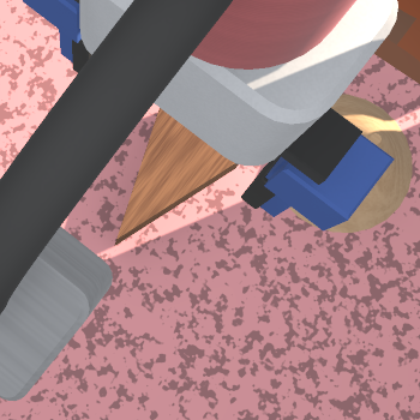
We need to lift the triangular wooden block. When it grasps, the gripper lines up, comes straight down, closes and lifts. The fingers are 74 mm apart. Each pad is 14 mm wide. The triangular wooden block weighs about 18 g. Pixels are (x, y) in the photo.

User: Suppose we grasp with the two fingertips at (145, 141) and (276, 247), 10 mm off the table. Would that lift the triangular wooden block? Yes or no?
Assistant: No
